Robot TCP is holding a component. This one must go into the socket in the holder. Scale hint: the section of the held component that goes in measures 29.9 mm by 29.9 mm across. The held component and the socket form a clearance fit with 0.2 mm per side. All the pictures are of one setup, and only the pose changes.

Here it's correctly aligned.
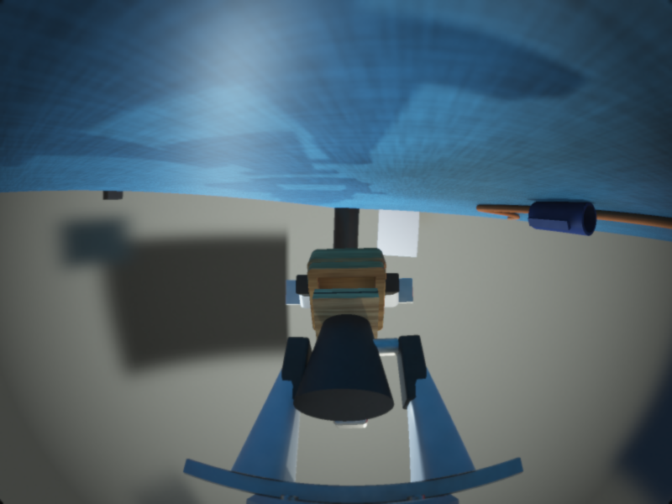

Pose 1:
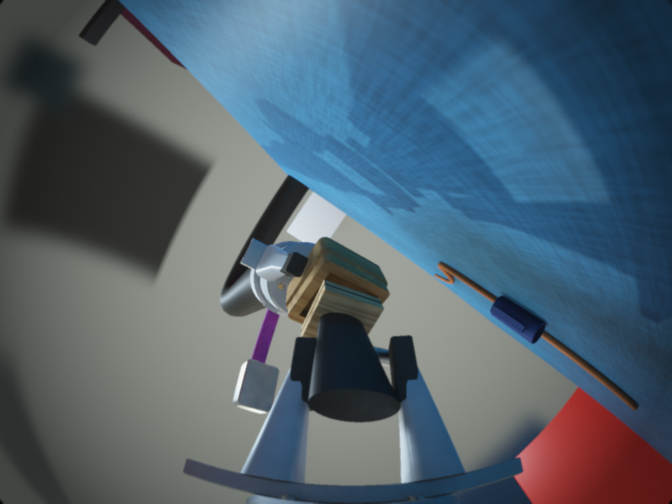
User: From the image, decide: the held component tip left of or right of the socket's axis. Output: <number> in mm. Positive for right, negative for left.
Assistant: -0.1
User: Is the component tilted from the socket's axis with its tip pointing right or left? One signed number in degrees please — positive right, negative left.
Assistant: 0
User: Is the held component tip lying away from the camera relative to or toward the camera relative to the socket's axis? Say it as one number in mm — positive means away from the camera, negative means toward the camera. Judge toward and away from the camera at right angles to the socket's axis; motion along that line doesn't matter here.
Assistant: -0.1
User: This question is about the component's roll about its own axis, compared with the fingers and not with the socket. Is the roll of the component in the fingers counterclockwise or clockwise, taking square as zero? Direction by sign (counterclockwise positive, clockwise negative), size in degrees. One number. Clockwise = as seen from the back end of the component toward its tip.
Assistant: -27
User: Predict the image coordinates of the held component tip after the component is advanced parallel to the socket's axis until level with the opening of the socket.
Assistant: [338, 306]
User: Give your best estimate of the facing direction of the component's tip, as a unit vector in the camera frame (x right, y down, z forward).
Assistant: [-0.09, -0.37, 0.93]
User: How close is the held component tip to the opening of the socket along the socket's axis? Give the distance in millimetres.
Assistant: 4.8 mm

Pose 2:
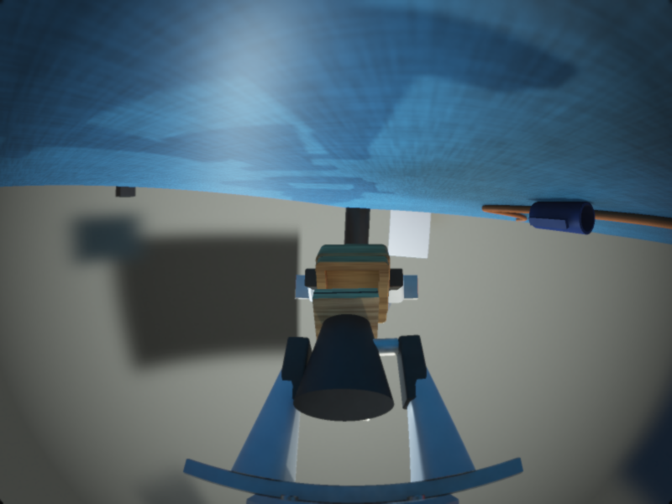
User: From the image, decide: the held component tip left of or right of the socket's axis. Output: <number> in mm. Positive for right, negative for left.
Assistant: -2.1
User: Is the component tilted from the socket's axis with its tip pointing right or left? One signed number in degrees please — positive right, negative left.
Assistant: -3
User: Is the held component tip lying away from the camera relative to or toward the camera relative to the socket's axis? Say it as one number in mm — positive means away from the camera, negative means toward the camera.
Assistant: -0.1
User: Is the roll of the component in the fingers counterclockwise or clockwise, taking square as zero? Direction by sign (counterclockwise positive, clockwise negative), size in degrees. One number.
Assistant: 0
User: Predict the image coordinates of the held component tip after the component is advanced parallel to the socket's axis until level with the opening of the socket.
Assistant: [348, 294]
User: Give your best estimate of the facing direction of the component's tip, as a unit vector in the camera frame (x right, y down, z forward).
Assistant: [0.05, -0.34, 0.94]
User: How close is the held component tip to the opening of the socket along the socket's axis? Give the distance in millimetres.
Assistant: 19.5 mm

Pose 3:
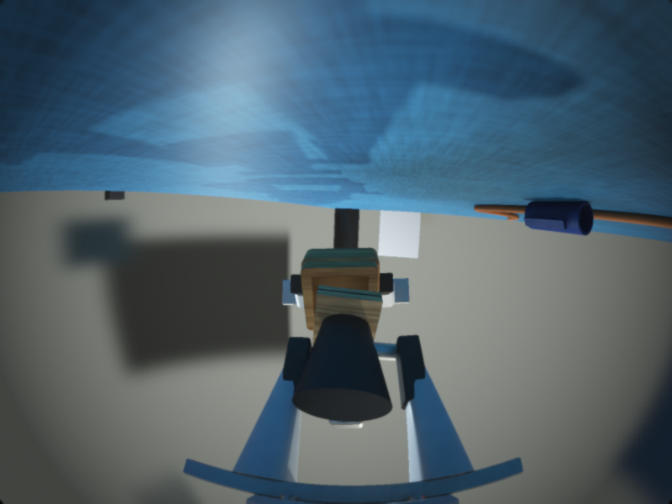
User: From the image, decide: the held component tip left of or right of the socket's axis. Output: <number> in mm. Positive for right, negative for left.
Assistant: 3.5
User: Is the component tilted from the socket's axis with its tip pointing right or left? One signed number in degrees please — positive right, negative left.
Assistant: 0
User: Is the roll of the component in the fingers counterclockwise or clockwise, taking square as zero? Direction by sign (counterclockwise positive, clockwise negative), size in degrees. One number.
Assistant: -9
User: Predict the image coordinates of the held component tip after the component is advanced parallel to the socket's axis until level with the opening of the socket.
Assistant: [346, 302]
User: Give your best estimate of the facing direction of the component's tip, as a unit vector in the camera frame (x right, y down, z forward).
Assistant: [0.05, -0.34, 0.94]
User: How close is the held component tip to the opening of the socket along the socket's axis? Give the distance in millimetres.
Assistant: 10.9 mm

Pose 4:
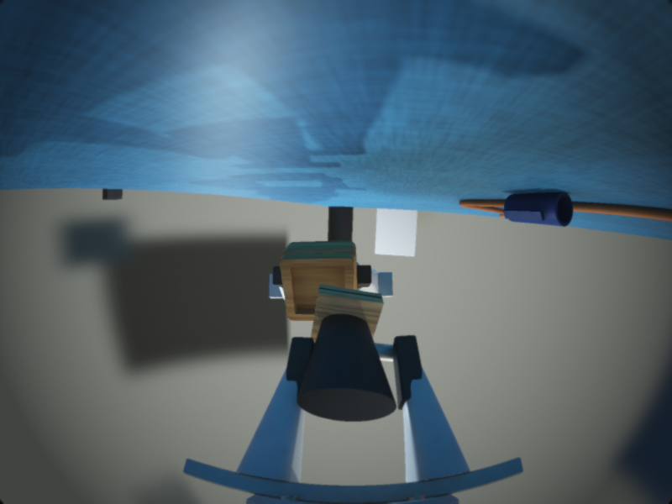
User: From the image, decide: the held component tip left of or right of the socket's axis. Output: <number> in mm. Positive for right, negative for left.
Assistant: 15.5
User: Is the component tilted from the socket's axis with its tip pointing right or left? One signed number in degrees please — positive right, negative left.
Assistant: -2
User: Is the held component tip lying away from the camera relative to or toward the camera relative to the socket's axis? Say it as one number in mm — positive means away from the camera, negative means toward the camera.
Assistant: 0.2
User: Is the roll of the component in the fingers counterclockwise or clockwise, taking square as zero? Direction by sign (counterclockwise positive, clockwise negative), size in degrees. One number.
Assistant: -13
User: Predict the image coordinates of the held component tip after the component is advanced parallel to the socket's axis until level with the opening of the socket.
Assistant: [345, 296]
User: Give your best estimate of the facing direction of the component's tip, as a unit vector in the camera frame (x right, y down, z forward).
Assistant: [0.01, -0.34, 0.94]
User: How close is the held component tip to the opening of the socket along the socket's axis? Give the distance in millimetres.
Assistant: 17.2 mm

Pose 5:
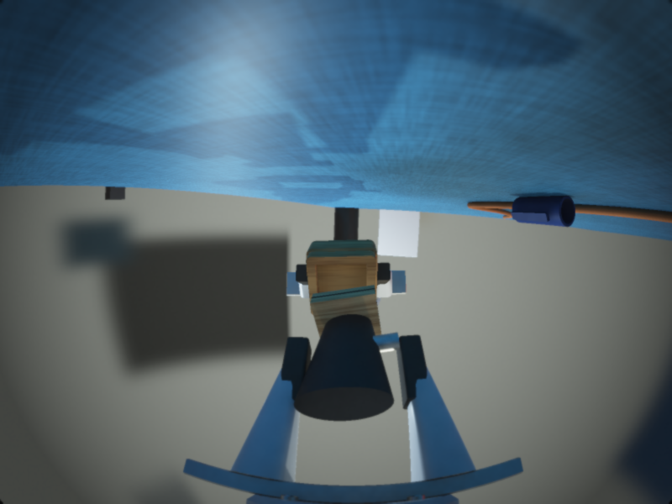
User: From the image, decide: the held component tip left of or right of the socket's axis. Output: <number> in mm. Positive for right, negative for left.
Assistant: 4.4
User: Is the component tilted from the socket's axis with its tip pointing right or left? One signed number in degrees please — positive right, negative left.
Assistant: 1
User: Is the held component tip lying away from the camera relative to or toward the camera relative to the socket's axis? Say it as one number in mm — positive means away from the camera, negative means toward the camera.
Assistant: 0.5
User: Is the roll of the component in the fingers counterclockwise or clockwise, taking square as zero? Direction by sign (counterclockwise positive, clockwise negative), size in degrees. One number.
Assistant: 9
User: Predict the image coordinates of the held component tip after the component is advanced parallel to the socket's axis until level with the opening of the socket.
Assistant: [349, 289]
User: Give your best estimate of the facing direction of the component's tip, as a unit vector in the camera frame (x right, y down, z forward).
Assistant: [0.07, -0.33, 0.94]
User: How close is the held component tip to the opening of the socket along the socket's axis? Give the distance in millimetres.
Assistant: 26.5 mm

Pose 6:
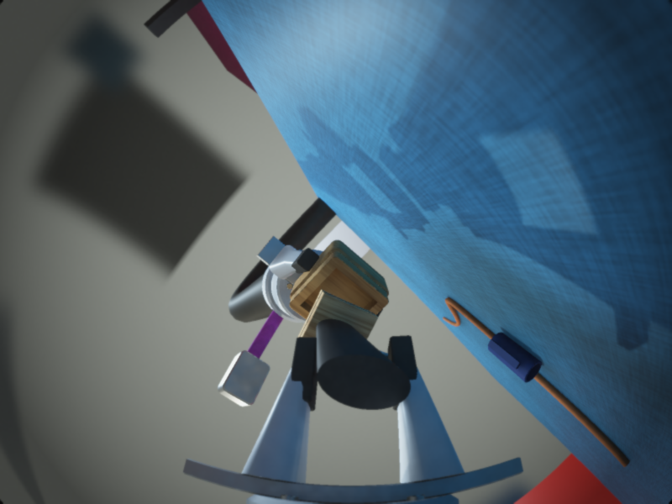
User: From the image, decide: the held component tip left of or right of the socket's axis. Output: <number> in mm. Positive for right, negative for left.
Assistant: -1.6
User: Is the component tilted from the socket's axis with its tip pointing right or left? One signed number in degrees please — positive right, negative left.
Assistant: -12
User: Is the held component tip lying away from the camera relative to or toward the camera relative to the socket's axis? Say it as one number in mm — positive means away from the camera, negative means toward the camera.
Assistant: 6.2
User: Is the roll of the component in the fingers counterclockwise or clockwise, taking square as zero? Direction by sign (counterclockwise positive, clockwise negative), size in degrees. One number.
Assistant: -28
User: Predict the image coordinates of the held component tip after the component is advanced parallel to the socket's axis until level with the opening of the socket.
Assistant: [335, 313]
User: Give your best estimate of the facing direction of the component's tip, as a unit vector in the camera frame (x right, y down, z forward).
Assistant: [-0.19, -0.05, 0.98]
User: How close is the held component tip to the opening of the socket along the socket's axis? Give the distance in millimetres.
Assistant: 12.3 mm

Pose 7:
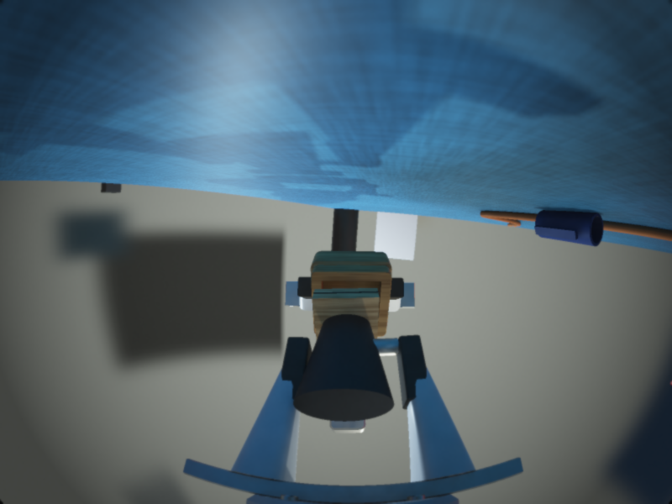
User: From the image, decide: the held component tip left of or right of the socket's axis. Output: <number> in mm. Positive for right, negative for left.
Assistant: -2.1
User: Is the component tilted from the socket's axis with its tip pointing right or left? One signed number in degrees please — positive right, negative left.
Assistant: 0
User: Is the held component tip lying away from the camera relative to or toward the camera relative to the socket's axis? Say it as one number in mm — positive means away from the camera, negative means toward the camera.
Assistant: 0.0
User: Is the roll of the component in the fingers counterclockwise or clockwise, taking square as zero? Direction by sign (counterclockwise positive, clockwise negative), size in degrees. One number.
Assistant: 0
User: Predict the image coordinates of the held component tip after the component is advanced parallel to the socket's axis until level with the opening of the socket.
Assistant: [346, 307]
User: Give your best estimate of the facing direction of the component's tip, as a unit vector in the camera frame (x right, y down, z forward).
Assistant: [0.05, -0.34, 0.94]
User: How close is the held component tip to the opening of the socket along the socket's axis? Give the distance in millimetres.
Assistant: 5.9 mm
